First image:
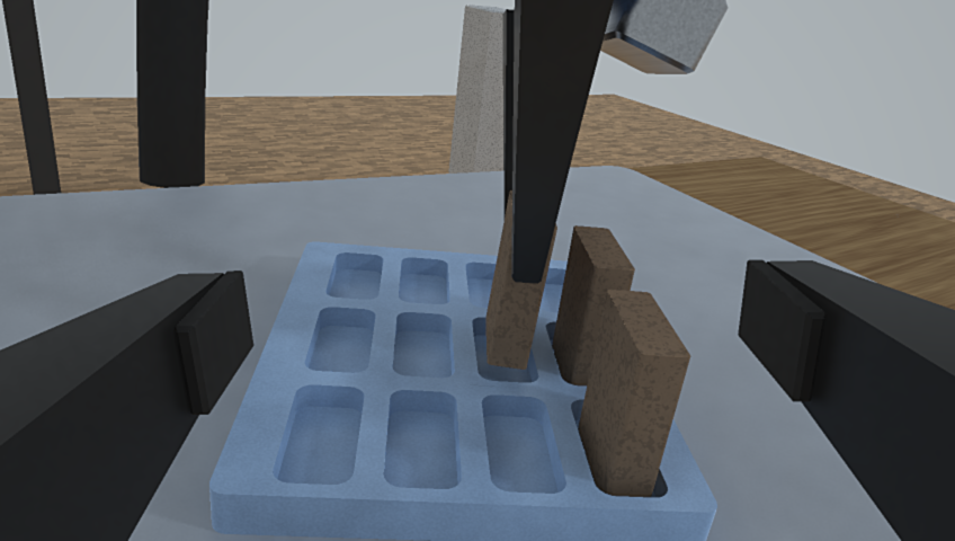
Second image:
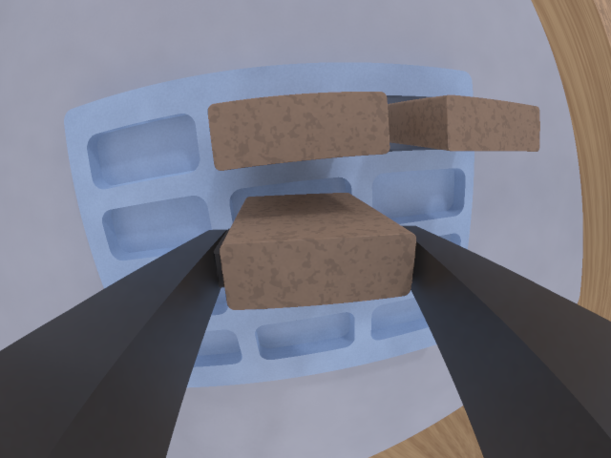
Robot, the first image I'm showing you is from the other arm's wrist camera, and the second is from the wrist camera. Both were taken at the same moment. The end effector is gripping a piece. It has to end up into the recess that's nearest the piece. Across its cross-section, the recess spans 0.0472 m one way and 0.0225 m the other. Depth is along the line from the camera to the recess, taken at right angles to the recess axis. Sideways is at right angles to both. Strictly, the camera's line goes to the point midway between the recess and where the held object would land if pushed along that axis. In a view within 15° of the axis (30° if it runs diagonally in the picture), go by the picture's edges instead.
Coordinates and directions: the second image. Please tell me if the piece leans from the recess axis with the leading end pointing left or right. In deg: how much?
right, 1°
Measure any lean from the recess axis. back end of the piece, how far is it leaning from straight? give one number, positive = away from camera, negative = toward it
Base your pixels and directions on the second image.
-4°
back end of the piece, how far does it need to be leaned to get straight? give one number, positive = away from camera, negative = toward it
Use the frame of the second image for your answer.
+4°
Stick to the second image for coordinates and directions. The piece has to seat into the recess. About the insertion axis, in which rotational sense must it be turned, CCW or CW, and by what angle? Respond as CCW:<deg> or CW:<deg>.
CCW:4
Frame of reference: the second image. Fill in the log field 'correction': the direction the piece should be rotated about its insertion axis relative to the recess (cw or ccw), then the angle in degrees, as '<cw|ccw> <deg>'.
ccw 4
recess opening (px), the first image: (503,347)
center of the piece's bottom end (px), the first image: (504,341)
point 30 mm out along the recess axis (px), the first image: (513,278)
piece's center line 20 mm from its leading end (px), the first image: (514,294)
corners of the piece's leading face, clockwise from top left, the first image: (485,316), (520,321), (526,370), (487,364)
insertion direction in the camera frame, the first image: [-0.11, 0.90, 0.41]
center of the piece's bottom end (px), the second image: (299,213)
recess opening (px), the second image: (293,211)
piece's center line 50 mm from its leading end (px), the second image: (319,265)
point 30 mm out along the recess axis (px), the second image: (304,238)
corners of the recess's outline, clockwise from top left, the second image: (227,190), (351,175), (353,230), (236,246)
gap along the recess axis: 3.7 mm
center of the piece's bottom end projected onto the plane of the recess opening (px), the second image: (297,210)
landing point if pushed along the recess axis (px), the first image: (503,349)
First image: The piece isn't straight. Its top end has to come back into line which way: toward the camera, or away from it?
toward
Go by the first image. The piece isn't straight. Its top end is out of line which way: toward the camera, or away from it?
away
